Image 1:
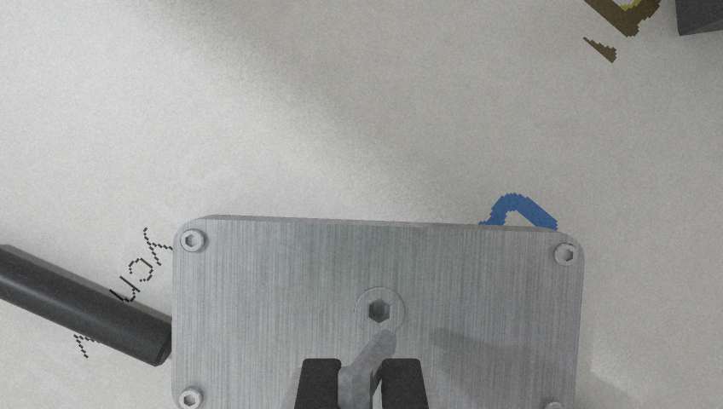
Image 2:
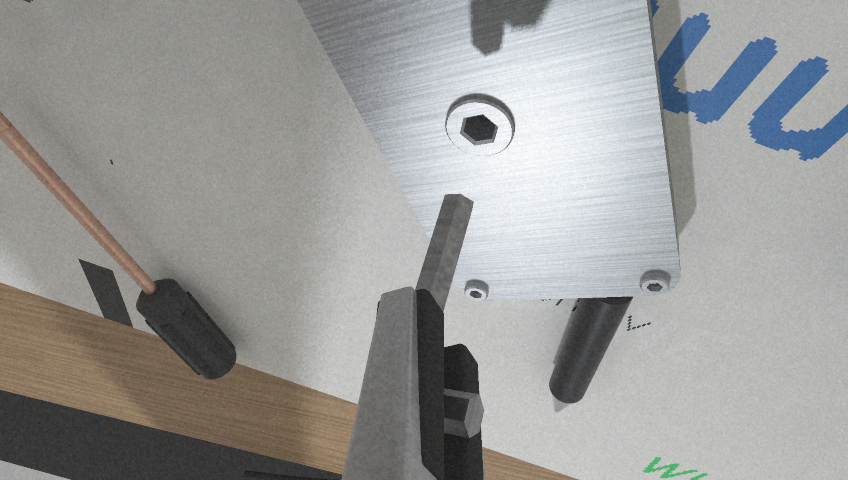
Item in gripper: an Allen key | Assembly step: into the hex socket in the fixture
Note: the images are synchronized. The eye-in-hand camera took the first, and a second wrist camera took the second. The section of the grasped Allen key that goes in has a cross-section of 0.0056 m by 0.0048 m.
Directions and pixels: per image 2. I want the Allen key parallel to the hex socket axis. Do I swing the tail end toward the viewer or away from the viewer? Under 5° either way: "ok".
Toward
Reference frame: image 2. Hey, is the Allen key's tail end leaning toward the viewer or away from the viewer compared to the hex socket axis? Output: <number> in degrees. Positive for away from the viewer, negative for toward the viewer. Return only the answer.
13.5
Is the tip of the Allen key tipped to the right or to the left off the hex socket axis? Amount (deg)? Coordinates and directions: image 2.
Right, 0.7°
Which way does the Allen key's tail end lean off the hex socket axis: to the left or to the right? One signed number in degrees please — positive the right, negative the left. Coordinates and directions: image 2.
-0.7
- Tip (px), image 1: (385, 341)
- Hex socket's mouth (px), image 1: (379, 312)
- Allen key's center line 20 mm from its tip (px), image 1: (370, 365)
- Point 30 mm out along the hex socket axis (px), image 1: (385, 357)
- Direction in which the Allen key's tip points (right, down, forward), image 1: [0.19, 0.06, 0.98]
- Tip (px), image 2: (459, 201)
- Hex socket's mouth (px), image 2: (478, 130)
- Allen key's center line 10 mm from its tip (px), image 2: (443, 254)
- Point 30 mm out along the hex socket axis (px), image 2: (444, 252)
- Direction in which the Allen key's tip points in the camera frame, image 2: [0.28, -0.86, 0.43]
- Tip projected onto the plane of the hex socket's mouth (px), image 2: (480, 127)
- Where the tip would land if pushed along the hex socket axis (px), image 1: (381, 314)
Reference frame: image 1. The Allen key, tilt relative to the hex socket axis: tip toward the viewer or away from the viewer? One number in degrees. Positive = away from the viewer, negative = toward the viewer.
9.4
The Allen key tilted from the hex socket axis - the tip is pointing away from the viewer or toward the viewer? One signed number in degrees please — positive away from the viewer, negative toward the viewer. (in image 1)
9.4
